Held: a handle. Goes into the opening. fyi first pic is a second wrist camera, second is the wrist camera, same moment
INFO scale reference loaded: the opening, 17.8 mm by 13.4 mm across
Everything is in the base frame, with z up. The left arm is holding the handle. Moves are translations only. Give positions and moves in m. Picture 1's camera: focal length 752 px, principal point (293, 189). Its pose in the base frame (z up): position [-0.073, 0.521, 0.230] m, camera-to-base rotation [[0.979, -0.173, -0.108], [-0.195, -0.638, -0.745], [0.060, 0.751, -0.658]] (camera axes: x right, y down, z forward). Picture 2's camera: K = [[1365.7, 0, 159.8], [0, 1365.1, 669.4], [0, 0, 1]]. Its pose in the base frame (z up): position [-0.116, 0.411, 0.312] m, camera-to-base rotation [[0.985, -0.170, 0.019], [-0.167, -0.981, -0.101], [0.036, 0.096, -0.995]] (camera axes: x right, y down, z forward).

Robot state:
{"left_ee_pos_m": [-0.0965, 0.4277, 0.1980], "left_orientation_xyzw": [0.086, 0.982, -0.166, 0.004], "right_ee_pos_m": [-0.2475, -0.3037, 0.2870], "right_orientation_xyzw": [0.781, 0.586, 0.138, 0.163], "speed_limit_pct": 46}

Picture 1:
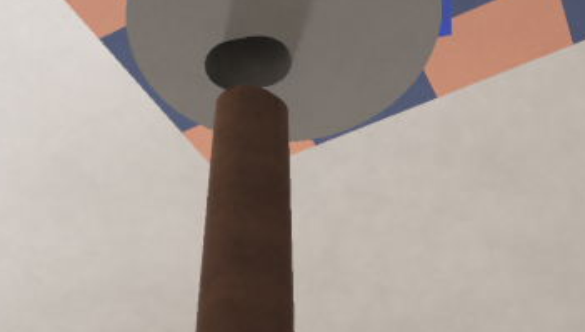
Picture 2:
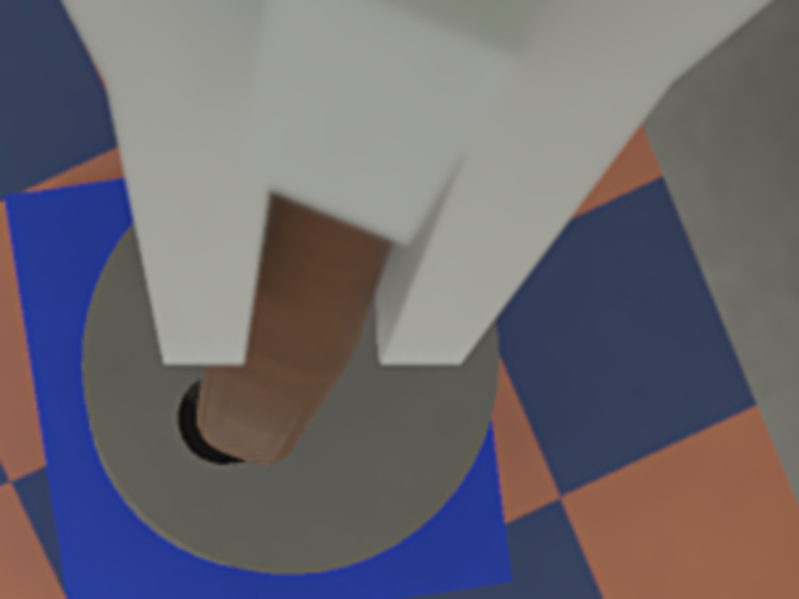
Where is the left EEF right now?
[-0.0965, 0.4277, 0.1980]
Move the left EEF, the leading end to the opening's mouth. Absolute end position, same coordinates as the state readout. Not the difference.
[-0.0966, 0.4299, 0.1900]
